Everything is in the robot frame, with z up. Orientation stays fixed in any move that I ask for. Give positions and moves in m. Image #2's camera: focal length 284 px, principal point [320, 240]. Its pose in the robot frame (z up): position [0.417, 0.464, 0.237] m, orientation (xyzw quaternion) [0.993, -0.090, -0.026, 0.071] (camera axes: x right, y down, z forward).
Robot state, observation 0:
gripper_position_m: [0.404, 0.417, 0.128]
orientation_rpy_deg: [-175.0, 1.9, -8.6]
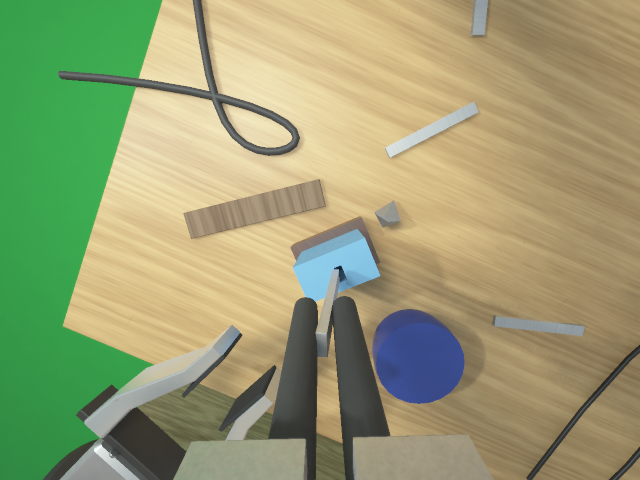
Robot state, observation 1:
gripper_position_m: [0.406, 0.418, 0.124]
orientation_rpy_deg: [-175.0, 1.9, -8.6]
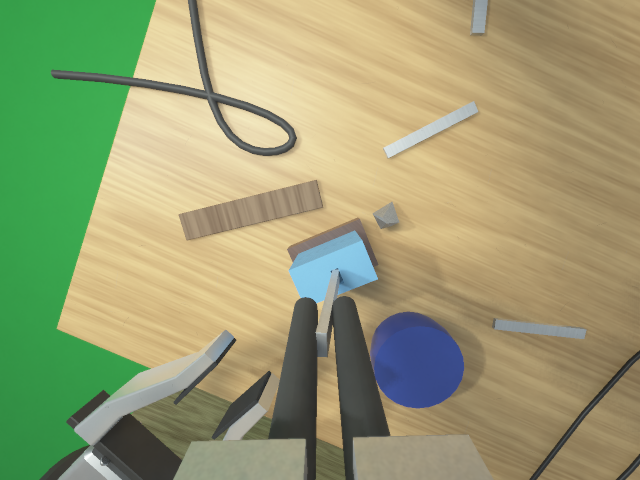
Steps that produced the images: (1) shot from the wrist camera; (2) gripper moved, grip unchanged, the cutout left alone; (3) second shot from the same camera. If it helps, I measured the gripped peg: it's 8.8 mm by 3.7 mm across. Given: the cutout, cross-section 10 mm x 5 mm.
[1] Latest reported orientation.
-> [-175.0, 1.9, -8.6]
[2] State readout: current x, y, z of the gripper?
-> [0.406, 0.418, 0.124]
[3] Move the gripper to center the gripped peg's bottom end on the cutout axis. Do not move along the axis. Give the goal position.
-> [0.407, 0.416, 0.124]
